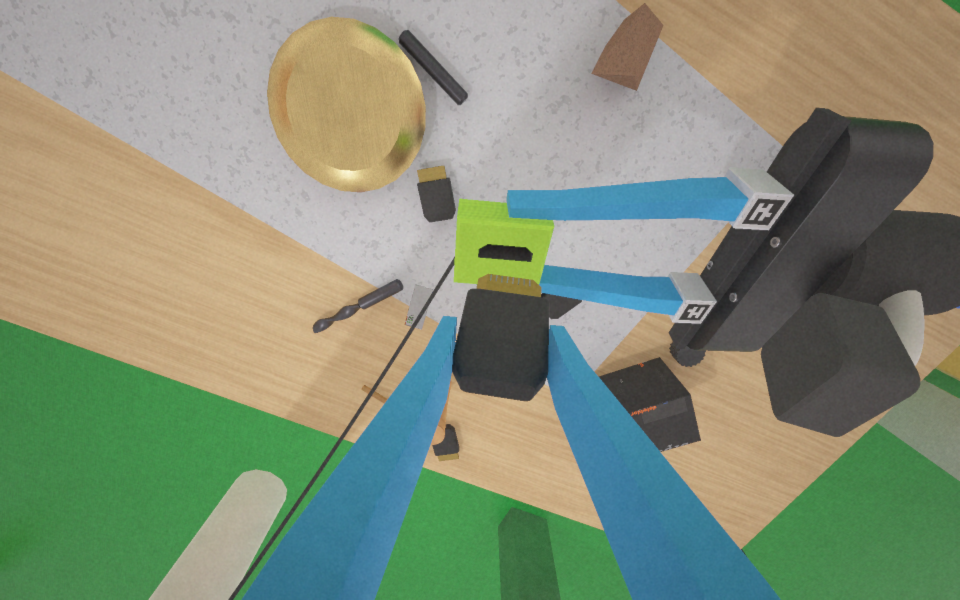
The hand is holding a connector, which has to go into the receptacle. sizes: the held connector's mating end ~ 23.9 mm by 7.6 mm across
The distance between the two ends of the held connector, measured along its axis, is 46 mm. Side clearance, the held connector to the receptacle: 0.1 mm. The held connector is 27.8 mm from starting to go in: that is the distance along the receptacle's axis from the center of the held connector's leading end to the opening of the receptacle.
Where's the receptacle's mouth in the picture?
(505, 252)

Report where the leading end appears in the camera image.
(509, 283)

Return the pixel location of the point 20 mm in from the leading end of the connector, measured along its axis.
(504, 323)

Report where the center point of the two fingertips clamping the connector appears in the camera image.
(501, 342)

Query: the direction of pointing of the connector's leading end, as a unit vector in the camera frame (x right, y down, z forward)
[0.14, -0.71, 0.69]

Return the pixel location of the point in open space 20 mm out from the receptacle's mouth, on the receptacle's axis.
(507, 282)

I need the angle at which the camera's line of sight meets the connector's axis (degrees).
43

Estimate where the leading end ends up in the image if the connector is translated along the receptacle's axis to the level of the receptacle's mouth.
(507, 240)

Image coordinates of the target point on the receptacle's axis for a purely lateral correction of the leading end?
(507, 296)

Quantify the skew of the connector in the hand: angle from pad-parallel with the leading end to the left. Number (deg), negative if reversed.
-4

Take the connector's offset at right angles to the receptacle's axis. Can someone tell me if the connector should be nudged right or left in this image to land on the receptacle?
It should be nudged left.

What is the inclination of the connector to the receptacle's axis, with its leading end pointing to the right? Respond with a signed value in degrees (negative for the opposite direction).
+7

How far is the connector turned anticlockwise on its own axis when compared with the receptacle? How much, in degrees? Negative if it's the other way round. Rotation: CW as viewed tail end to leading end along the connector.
+2

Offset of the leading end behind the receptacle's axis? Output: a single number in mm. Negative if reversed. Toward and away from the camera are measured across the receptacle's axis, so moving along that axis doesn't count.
-6.5
